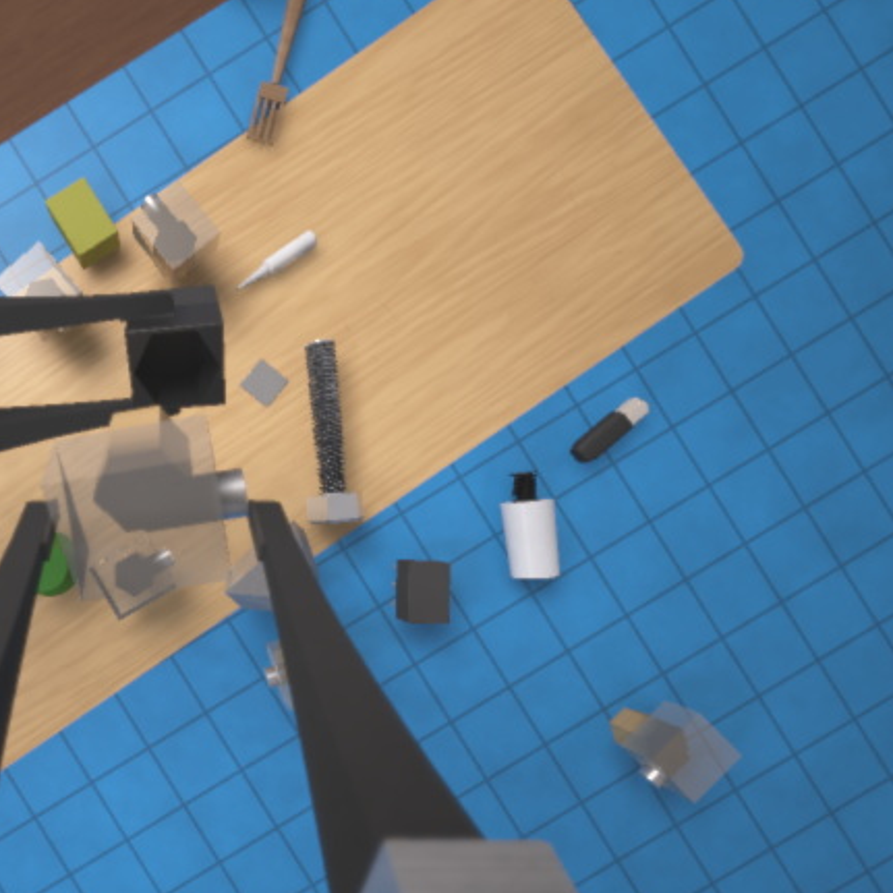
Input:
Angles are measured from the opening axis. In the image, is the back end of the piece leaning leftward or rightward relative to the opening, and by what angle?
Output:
Rightward, 1.7°

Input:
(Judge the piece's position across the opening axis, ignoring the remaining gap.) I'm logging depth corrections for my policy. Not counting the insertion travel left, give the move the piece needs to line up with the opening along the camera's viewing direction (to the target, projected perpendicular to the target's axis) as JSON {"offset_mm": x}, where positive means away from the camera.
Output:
{"offset_mm": -14.7}

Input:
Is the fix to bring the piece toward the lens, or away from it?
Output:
Toward the lens, 14.7 mm.

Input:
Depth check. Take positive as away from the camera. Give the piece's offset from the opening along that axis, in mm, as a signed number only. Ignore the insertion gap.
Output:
+14.7

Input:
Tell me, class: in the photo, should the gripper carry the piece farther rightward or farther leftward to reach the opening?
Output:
It should carry it farther rightward.

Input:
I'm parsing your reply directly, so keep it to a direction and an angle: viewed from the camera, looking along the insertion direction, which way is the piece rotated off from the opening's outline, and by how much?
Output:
counterclockwise 5.5°

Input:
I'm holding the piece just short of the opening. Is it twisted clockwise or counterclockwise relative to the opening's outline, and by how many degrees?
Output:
Counterclockwise, 5.5 degrees.

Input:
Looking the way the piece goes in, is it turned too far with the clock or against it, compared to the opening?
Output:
Against it
